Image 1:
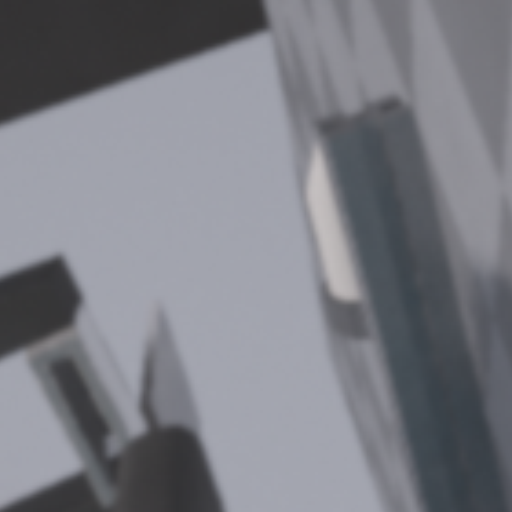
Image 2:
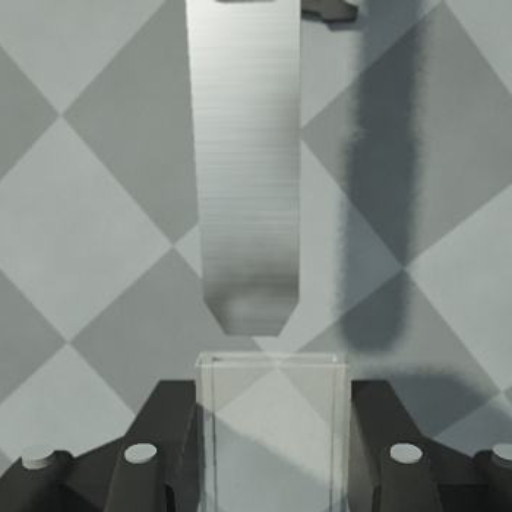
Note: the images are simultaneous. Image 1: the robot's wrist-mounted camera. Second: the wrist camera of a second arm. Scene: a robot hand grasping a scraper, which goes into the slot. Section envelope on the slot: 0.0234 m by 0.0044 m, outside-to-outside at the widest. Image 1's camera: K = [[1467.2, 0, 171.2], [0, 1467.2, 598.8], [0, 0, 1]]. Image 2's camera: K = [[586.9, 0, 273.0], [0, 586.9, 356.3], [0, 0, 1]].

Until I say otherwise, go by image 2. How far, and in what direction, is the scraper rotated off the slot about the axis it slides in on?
7 degrees clockwise
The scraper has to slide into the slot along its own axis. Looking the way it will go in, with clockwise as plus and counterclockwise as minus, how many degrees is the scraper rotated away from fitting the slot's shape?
+7°
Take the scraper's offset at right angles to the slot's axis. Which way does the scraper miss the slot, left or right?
left
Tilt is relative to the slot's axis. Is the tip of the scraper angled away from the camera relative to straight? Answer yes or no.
yes
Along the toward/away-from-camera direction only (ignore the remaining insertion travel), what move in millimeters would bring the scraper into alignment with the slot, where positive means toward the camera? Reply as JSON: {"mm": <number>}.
{"mm": 17.7}
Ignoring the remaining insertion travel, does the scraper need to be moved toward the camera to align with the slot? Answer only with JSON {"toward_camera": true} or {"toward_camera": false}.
{"toward_camera": true}
